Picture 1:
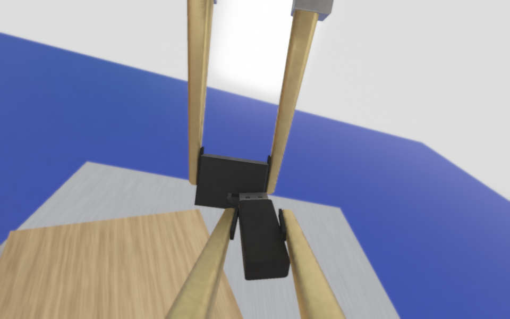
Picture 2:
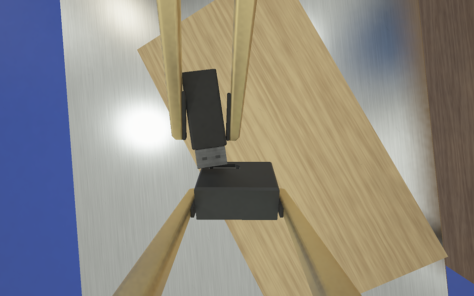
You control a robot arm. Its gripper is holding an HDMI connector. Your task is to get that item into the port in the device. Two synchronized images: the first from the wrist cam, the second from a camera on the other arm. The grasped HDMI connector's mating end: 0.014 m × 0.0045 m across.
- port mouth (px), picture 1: (241, 199)
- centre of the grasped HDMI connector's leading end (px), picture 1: (252, 196)
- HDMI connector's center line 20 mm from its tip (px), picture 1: (258, 223)
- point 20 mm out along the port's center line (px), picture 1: (240, 212)
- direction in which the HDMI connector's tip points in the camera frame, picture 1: [-0.13, -0.47, 0.88]
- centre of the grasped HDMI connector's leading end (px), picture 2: (212, 166)
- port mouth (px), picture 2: (224, 166)
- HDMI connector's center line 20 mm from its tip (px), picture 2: (206, 124)
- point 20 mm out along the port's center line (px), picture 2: (223, 127)
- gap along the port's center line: 1.7 mm
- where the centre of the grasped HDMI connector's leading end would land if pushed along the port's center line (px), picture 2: (212, 169)
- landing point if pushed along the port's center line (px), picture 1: (252, 195)
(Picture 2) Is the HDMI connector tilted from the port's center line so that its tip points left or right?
right
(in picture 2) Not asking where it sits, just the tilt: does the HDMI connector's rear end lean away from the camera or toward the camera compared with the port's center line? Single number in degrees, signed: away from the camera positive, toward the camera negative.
22
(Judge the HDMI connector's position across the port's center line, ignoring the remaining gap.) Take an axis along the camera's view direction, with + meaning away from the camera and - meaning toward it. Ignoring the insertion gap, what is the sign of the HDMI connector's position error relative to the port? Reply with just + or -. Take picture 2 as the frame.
-
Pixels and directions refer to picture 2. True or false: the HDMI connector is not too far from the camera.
True
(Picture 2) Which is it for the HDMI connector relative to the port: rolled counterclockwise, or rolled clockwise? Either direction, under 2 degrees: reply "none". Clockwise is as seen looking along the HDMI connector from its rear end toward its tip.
counterclockwise
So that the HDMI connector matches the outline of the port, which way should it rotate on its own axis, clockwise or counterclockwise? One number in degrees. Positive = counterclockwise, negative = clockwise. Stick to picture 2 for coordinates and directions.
-7
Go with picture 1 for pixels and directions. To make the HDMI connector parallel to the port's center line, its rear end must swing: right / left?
left
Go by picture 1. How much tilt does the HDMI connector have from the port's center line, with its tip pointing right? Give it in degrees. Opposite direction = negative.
-5
